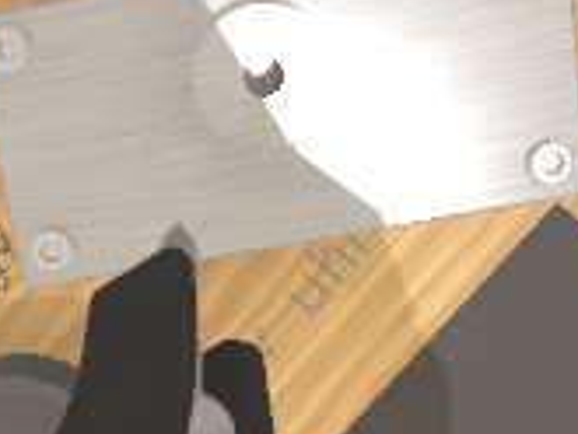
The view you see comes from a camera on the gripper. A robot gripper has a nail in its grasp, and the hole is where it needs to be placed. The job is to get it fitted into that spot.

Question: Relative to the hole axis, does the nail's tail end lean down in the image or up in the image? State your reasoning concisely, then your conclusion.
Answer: Tip at (178, 225)
10 mm back along its center line: (178, 258)
If it were straight, that would be at (174, 238)
The difference has a component of 19.8 px down in the image
At about 8.04 px/mm, that's 19.8 / 8.04 = 2.5 mm
Its tail end leans asin(2.5 / 10) = 14° that way, so its tip points up in the image
So: Down
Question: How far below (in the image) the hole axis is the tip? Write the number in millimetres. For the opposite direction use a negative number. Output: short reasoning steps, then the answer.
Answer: Tip at (178, 225), hole at (264, 76)
Gap along the axis ≈ 2.4 mm
Pushed straight in, it lands at (179, 221)
Its miss has a component of 145.4 px down in the image
Scale that way ≈ 7.67 px/mm
Offset = 145.4 / 7.67 = 19.0 mm
So: 19.0
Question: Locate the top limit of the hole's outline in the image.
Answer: (264, 56)
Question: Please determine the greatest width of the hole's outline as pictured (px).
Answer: 41 px
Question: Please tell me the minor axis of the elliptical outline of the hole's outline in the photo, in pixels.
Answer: 40 px
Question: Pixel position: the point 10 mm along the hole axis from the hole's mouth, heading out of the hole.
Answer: (267, 79)
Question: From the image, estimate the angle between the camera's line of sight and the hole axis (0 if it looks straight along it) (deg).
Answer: 3 deg
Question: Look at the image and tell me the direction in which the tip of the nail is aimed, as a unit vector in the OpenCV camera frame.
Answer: [0.00, -0.48, 0.88]
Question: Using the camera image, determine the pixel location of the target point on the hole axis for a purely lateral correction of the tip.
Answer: (265, 77)
